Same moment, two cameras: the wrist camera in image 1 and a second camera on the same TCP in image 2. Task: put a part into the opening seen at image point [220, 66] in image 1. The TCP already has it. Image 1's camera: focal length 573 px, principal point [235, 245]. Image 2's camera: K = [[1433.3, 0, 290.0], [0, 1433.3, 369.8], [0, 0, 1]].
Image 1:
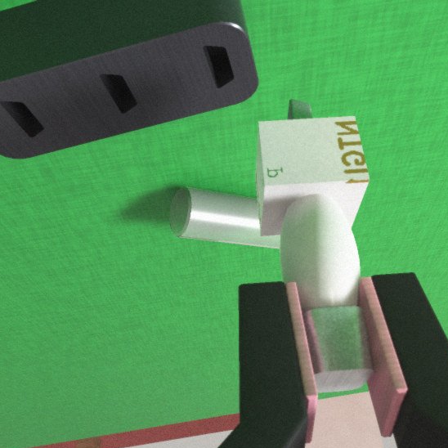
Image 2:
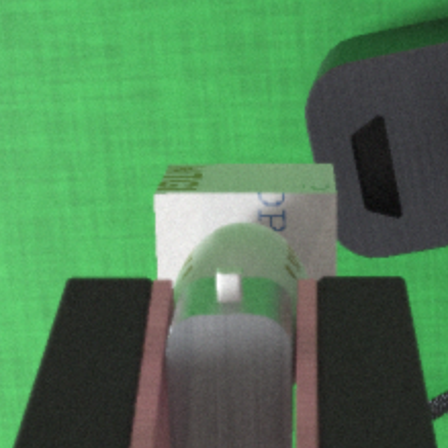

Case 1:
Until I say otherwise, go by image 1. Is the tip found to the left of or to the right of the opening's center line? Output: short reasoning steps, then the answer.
Tip at [297, 119], opening at [220, 66]
Gap along the axis ≈ 23.0 mm
Pushed straight in, it lands at [279, 51]
Its miss has a component of 61.6 px to the right
Scale that way ≈ 3.78 px/mm
Offset = 61.6 / 3.78 = 16.3 mm
Answer: right
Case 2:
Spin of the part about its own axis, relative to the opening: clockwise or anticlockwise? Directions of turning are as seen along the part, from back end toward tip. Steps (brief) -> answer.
Across its tip, its midline runs from [287, 119] to [307, 118]
Matched to the opening, that would run from [287, 121] to [307, 117]
So it's rolled about 12° clockwise
Answer: clockwise
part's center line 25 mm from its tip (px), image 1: [310, 206]
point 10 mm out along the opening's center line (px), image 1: [225, 94]
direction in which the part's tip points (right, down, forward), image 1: [-0.07, -0.89, 0.45]
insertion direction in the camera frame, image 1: [-0.15, -0.88, 0.45]
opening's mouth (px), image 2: [375, 170]
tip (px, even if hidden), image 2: [255, 227]
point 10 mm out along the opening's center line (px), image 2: [372, 186]
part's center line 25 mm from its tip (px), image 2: [247, 280]
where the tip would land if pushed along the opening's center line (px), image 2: [271, 186]
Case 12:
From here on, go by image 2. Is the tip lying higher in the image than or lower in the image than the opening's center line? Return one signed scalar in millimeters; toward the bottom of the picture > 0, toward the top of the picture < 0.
3.0
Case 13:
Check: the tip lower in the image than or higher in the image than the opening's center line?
lower
